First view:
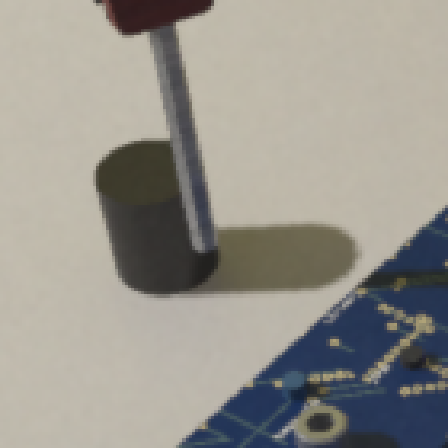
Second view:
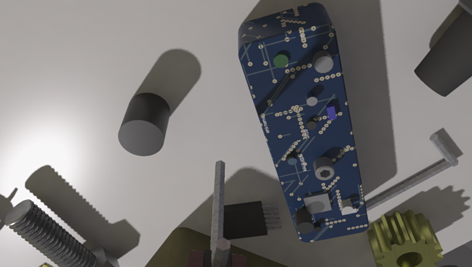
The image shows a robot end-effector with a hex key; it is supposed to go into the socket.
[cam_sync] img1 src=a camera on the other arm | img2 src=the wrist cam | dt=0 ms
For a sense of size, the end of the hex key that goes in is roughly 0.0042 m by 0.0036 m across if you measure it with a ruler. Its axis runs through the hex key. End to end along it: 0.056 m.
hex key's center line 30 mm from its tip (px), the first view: (173, 86)
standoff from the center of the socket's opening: 2.3 mm
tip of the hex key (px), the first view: (206, 244)
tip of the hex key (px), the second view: (220, 163)
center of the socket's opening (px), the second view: (325, 173)
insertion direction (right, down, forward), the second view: [0.00, -0.60, 0.80]
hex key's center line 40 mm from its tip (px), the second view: (216, 247)
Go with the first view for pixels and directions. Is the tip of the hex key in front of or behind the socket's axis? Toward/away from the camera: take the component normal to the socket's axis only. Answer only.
behind
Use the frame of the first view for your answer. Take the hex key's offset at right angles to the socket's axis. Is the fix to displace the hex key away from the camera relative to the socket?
No
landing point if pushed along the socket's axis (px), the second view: (220, 159)
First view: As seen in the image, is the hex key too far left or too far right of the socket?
Too far left
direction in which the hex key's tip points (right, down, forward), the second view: [0.00, -0.60, 0.80]
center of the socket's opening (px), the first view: (320, 422)
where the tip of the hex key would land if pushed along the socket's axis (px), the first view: (208, 256)
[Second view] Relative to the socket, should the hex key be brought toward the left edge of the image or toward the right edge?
It should be brought toward the right edge.
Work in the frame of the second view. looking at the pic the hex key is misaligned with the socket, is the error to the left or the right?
to the left
